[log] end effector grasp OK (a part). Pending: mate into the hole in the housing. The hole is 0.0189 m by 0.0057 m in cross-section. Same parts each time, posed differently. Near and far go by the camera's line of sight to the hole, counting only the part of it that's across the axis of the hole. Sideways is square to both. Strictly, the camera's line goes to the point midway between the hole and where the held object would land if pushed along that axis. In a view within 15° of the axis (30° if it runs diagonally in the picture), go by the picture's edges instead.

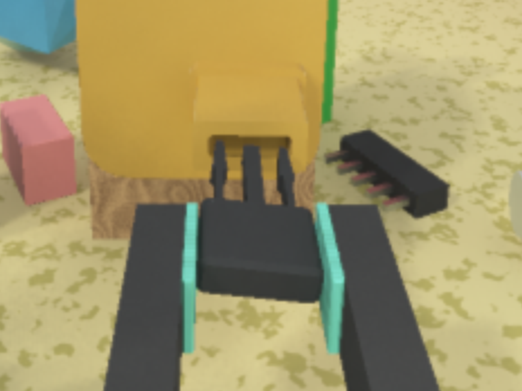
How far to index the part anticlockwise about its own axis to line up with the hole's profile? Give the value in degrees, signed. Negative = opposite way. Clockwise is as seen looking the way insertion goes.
6.7
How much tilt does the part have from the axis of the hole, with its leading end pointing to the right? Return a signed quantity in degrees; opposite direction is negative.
-0.7
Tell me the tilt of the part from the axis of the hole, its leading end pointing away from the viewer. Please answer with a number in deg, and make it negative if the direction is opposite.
-0.2
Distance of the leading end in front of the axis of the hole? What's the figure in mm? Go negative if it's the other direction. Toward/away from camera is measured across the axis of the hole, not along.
-0.1
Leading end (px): [250, 152]
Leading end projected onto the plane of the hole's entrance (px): [250, 147]

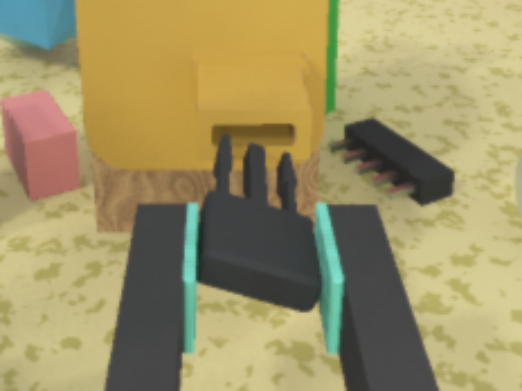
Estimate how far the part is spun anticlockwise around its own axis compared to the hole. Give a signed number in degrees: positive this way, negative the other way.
-18.8
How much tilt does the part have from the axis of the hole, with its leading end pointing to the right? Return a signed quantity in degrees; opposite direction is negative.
0.9
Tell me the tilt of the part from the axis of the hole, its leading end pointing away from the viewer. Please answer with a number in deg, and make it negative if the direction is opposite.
-0.4
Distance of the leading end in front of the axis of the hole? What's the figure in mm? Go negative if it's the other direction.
-2.7
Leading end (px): [253, 151]
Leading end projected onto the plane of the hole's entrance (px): [253, 146]

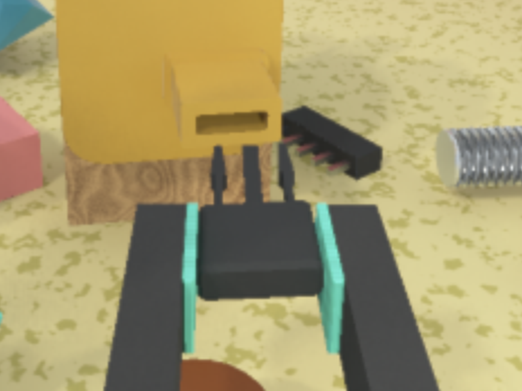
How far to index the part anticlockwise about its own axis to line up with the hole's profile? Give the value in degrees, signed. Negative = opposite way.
-3.3
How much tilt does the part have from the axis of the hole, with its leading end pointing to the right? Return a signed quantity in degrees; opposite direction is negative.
8.5
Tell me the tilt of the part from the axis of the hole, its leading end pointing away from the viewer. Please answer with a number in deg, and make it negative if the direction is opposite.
3.2
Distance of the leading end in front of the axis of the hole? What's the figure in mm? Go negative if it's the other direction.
5.1
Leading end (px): [250, 152]
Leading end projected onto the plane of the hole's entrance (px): [231, 104]

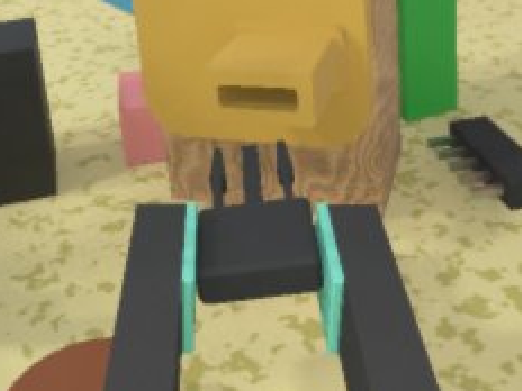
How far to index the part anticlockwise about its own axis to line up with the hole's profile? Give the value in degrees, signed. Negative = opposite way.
-2.2
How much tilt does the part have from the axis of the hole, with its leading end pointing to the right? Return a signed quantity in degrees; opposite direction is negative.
-17.5
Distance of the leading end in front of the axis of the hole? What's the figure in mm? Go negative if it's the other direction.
-9.4
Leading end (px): [250, 152]
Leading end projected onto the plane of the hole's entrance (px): [257, 142]

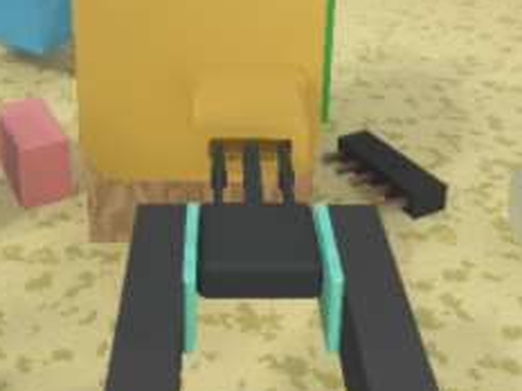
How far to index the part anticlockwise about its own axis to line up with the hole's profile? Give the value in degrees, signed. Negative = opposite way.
0.0
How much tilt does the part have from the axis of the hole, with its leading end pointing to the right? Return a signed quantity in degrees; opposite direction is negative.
0.0
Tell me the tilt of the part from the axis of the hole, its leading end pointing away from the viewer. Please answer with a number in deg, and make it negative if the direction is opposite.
0.0
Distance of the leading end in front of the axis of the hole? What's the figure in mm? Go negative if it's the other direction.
0.0
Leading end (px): [250, 152]
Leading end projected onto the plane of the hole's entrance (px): [250, 149]

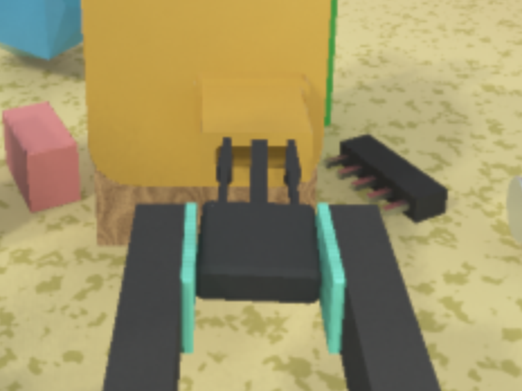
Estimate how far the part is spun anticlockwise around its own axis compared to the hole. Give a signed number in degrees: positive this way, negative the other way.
0.0
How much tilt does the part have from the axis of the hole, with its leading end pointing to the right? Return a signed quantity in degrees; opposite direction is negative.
3.4
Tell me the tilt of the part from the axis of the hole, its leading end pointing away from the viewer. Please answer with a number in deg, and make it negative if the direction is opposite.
-2.9
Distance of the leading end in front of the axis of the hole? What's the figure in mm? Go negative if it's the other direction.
5.6
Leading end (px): [258, 146]
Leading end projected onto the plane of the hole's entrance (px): [257, 135]

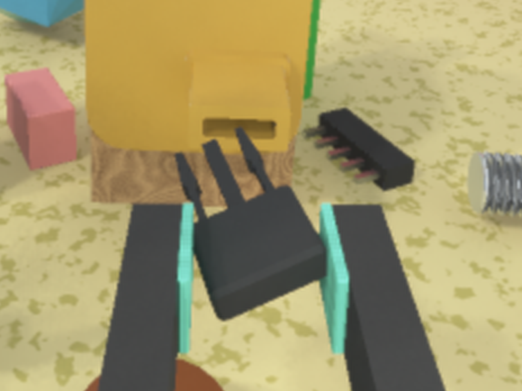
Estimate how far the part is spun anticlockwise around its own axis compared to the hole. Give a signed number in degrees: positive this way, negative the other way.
19.5
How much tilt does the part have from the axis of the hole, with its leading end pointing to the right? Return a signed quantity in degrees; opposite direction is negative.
-14.8
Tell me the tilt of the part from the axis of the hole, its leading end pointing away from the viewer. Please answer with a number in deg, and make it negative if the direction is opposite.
-1.1
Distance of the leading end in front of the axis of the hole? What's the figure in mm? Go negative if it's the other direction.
10.3
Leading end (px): [210, 147]
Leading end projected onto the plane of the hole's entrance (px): [212, 93]

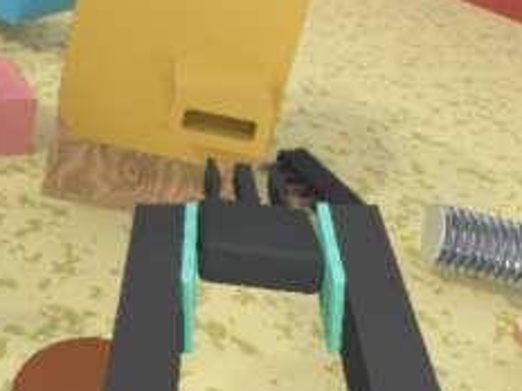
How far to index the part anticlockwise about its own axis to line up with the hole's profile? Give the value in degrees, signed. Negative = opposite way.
-3.7
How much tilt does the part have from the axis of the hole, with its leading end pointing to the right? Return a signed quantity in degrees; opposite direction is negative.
-2.7
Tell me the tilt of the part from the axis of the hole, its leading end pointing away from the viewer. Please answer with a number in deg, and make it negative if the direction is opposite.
6.2
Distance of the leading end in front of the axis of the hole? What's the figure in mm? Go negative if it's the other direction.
-1.1
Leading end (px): [241, 171]
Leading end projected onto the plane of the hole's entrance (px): [237, 128]
